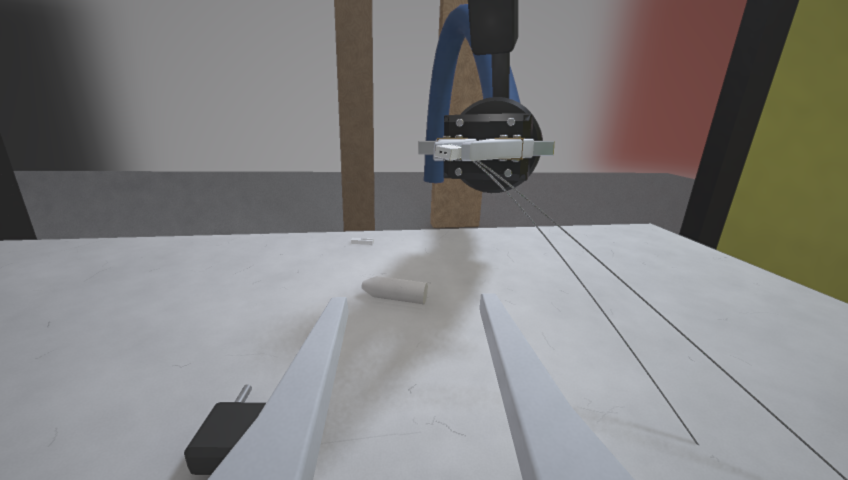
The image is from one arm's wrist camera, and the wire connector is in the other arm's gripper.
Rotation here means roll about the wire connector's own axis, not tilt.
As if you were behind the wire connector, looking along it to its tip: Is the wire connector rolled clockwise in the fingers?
no

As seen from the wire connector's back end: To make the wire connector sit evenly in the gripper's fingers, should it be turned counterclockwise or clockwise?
clockwise

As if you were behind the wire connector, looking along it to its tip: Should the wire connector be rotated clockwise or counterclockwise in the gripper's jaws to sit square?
clockwise

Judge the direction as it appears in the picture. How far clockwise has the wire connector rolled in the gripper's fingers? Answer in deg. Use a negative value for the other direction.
10
